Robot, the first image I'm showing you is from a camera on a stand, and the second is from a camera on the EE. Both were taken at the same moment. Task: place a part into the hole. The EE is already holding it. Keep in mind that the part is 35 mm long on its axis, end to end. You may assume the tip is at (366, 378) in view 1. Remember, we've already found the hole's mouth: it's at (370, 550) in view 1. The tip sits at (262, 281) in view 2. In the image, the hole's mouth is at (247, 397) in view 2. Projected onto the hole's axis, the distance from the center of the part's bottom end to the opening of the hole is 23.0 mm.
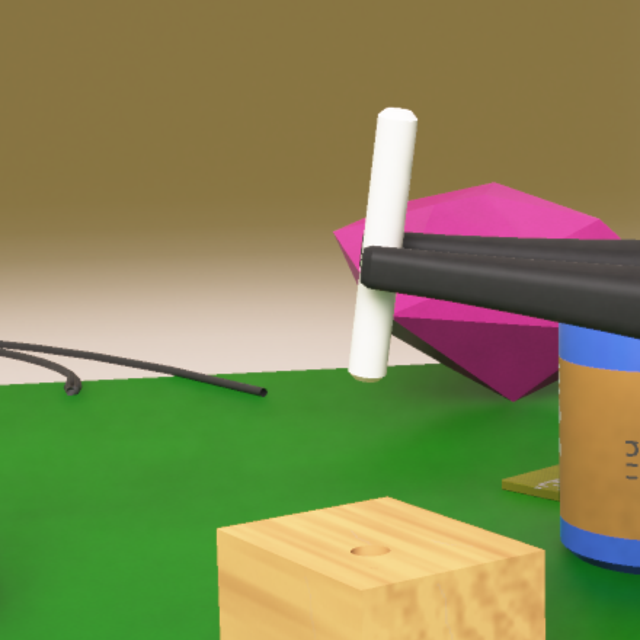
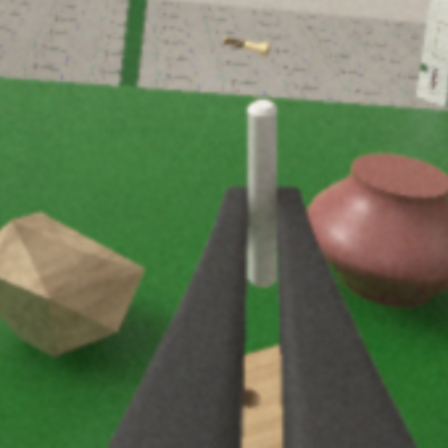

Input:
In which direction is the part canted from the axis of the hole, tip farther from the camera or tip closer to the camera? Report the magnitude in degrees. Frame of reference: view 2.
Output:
farther, 8 degrees

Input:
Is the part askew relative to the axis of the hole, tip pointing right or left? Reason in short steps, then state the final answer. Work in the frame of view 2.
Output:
Tip at (262, 281)
30 mm back along its center line: (262, 131)
If it were straight, that would be at (283, 123)
The difference has a component of 19.1 px left
At about 5.7 px/mm, that's 19.1 / 5.7 = 3.4 mm
Its back end leans asin(3.4 / 30) = 7° that way, so its tip points right
Final answer: right
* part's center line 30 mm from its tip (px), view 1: (393, 150)
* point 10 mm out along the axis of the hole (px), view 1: (368, 476)
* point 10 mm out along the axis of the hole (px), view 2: (254, 347)
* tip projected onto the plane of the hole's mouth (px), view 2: (247, 398)
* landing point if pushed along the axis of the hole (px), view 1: (370, 550)
